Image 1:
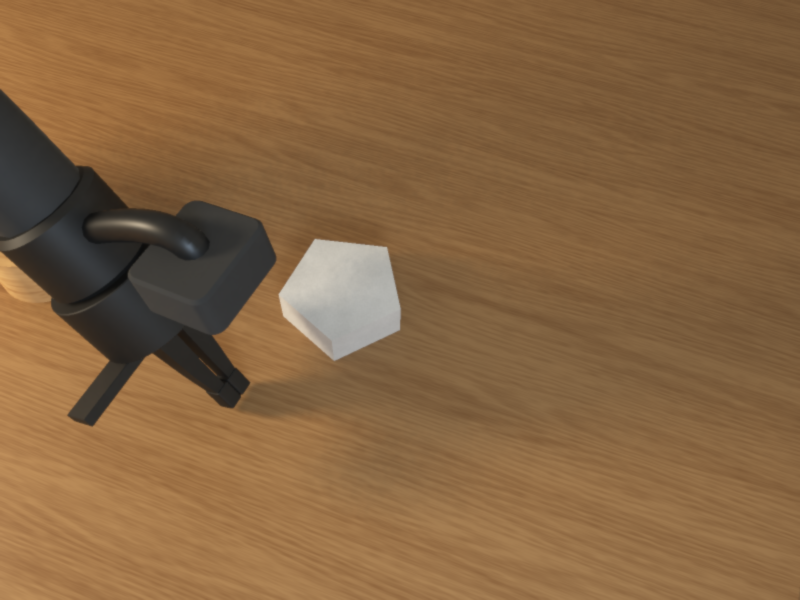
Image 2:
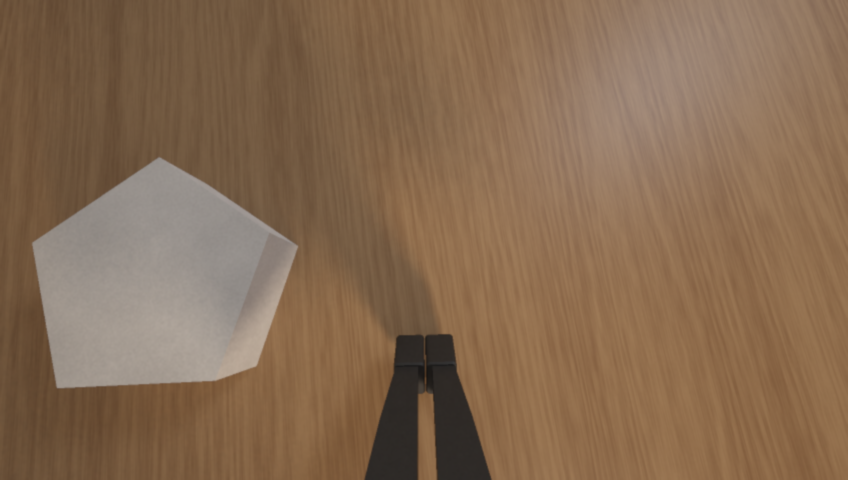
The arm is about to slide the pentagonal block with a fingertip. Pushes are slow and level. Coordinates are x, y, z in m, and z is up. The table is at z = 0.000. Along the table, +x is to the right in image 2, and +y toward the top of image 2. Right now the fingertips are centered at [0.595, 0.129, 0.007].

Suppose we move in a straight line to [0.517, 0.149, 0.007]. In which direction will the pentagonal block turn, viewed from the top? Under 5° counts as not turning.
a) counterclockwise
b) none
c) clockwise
b
